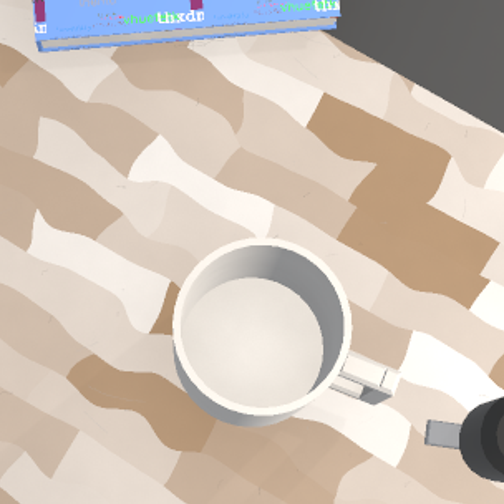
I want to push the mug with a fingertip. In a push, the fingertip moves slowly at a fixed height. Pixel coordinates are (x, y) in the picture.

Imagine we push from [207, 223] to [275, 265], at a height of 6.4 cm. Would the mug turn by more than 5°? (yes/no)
yes
